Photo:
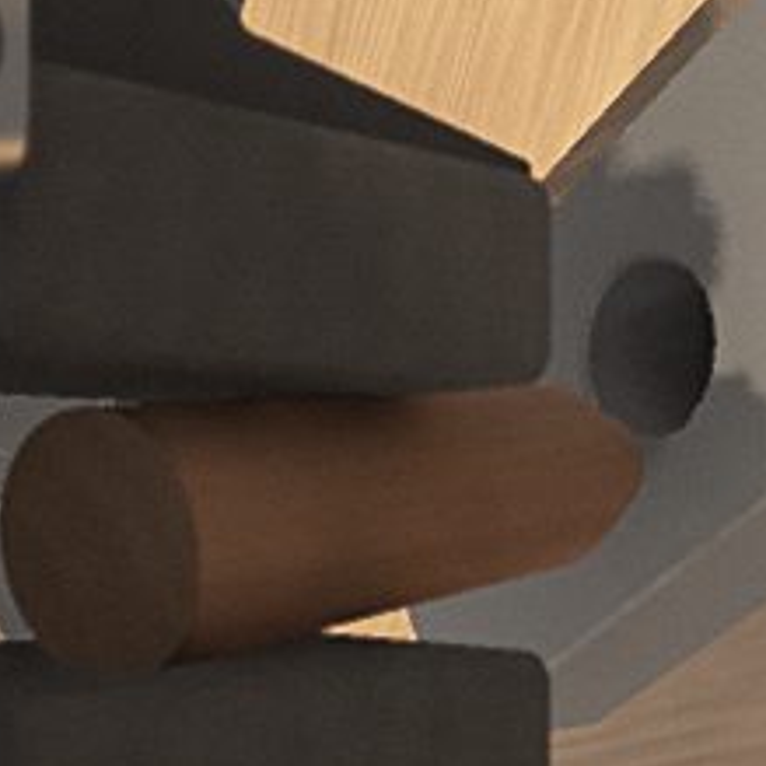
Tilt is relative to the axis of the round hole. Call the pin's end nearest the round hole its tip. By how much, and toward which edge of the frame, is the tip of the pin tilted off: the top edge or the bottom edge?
5° toward the top edge
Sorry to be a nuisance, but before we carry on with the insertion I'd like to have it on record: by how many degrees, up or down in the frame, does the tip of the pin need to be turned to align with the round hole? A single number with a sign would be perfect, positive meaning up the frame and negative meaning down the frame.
-5°
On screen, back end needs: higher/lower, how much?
Higher, 5°
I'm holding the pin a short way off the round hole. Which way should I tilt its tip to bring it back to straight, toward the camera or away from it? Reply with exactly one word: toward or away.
toward
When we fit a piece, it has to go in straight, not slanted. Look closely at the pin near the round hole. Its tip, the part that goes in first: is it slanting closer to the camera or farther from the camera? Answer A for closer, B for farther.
B
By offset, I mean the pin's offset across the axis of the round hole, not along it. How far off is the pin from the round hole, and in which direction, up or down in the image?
6 mm down
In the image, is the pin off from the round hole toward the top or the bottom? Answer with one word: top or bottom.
bottom
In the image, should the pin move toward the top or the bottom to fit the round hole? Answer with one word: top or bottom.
top
